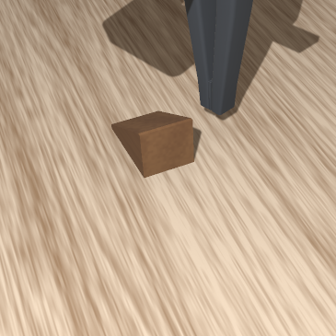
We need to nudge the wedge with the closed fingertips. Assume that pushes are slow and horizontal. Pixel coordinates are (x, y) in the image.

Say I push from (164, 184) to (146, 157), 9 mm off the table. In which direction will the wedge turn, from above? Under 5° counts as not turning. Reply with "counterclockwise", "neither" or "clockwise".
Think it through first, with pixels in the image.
In the image, it goes mostly up.
The center of mass is at (155, 137).
The push's line passes left of the center of mass.
Pushing up, left of the center of mass, turns it clockwise.
Answer: clockwise
